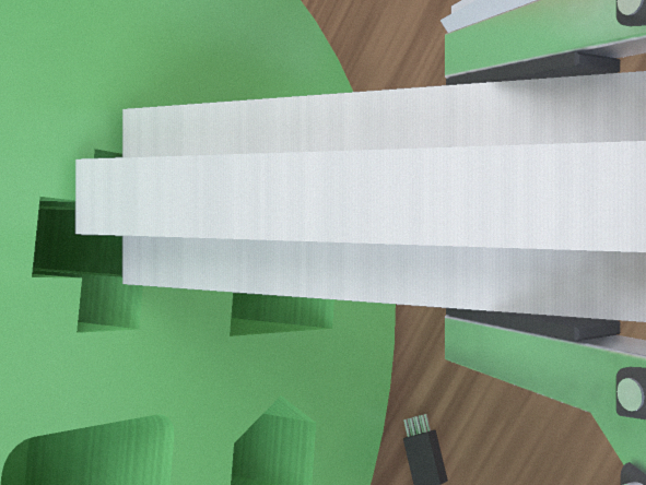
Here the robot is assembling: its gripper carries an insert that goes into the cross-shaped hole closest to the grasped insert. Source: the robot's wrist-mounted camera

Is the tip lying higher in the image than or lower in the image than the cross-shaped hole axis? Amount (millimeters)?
11.2 mm higher
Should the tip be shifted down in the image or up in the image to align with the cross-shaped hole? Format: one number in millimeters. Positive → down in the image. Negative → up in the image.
11.2
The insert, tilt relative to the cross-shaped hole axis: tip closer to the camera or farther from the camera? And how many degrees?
1° farther
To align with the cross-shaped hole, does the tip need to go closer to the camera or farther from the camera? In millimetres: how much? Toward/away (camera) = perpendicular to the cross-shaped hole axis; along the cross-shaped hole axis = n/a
7.0 mm closer
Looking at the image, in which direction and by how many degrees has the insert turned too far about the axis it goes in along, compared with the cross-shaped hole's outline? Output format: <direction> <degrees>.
counterclockwise 6
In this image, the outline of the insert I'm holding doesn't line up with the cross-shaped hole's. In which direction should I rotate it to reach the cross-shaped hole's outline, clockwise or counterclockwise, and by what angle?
Clockwise, 6°.
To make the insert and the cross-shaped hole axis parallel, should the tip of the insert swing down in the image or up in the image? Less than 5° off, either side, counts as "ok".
ok
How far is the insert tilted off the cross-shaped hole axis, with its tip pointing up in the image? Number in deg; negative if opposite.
-1
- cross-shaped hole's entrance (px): x=117, y=241
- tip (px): x=147, y=196
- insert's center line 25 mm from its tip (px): x=224, y=196
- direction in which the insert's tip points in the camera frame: [-0.89, 0.00, 0.46]
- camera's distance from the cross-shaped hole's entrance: 20.5 cm
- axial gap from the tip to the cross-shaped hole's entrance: 1.5 mm
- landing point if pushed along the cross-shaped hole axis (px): x=143, y=196
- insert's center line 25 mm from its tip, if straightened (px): x=225, y=197
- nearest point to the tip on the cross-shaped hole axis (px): x=121, y=242
